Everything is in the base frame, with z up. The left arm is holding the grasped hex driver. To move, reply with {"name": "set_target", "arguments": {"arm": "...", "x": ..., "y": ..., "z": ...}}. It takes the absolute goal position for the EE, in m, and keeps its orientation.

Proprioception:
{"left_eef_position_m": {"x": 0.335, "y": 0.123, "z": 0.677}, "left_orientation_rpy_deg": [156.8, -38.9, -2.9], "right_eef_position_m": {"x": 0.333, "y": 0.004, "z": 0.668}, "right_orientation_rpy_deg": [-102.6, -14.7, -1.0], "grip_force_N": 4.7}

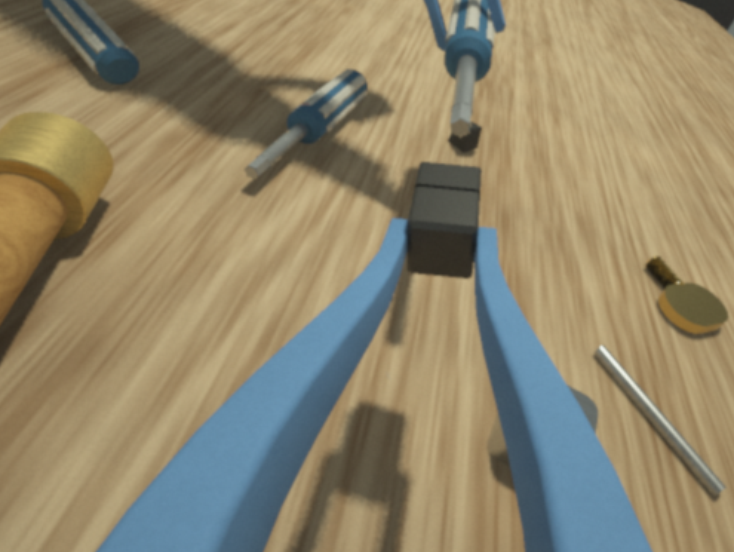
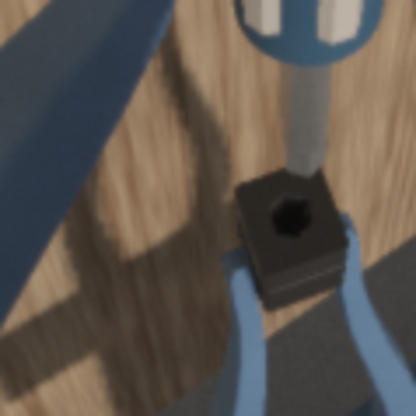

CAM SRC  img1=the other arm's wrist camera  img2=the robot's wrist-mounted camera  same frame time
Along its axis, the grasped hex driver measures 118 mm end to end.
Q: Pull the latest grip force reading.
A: 4.7 N
